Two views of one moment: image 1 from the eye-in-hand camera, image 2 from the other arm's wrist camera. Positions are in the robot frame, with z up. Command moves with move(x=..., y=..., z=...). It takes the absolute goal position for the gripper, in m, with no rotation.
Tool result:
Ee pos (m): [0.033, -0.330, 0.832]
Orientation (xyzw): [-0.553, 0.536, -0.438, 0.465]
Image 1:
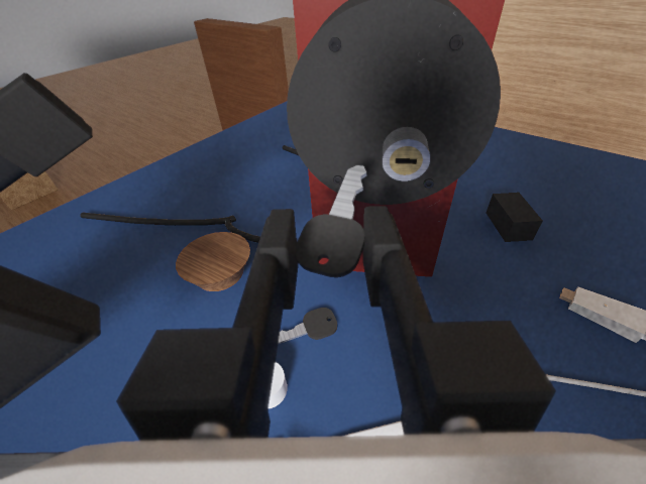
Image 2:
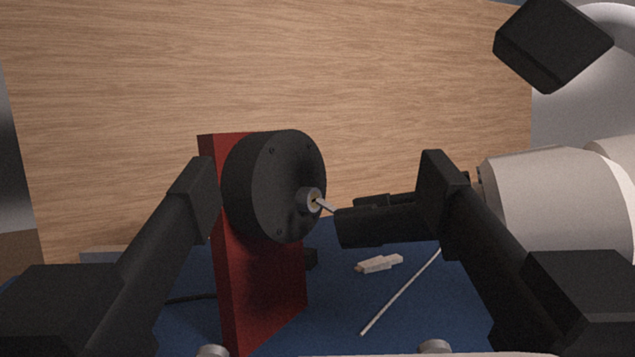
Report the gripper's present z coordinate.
0.832
